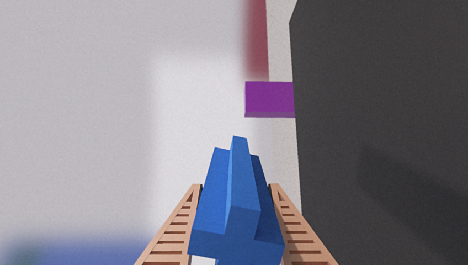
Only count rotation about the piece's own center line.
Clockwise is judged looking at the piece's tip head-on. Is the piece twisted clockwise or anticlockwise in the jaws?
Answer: Anticlockwise
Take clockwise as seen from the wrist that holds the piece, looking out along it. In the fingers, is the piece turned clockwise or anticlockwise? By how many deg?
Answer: 12.1 deg clockwise
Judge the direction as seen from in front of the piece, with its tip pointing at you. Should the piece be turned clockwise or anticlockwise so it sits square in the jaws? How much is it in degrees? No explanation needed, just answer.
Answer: 12.1 deg clockwise
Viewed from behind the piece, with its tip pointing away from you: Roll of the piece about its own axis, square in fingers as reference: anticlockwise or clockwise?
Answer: Clockwise
